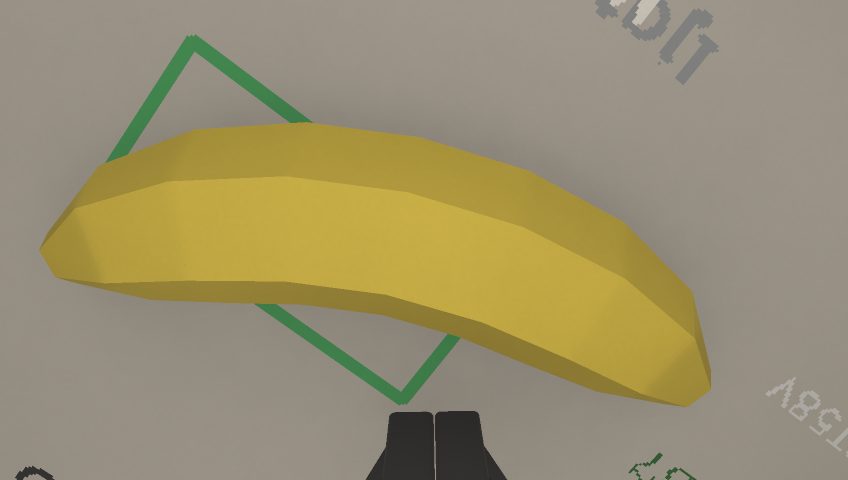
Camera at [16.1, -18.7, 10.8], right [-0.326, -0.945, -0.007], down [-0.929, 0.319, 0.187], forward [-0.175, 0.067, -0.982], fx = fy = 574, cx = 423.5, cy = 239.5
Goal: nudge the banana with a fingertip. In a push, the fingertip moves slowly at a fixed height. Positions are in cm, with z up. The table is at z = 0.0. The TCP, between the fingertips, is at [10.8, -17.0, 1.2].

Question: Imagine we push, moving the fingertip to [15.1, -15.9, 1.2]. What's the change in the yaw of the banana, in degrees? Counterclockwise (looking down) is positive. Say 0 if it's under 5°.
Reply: -11
